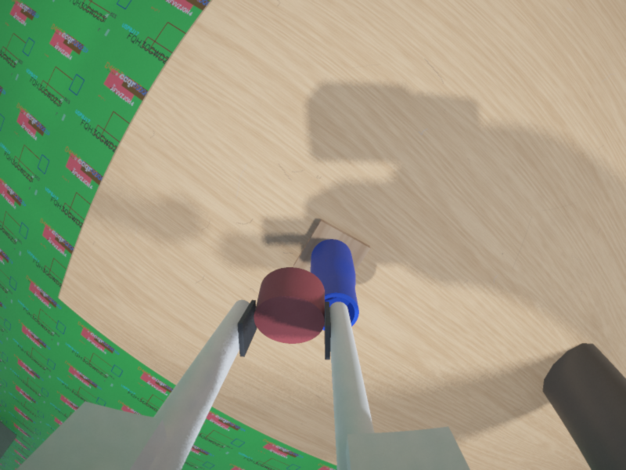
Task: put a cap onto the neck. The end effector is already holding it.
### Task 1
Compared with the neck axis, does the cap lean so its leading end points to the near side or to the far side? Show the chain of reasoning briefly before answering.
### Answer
Leading end at x=292, y=291
10 mm back along its center line: x=290, y=310
If it were straight, that would be at x=290, y=305
The difference has a component of 5.3 px to the far side
At about 2.3 px/mm, that's 5.3 / 2.3 = 2.3 mm
Its rear end leans asin(2.3 / 10) = 13° that way, so its leading end points to the near side
So: Near side
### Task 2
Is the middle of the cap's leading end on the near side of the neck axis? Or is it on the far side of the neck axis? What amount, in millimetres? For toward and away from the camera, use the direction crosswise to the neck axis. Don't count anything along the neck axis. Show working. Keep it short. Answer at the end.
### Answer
Leading end at x=292, y=291, neck at x=335, y=313
Gap along the axis ≈ 12.4 mm
Pushed straight on, it lands at x=294, y=277
Its miss has a component of 35.0 px to the near side
Scale that way ≈ 1.99 px/mm
Offset = 35.0 / 1.99 = 17.6 mm
So: Near side, 17.6 mm
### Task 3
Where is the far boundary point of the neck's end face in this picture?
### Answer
x=334, y=332
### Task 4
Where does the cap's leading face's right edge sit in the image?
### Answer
x=324, y=293
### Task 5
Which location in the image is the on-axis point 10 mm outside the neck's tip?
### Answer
x=336, y=326
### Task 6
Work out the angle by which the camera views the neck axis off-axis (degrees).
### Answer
33 deg
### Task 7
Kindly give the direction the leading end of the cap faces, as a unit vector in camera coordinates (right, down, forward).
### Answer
[0.03, -0.54, 0.84]
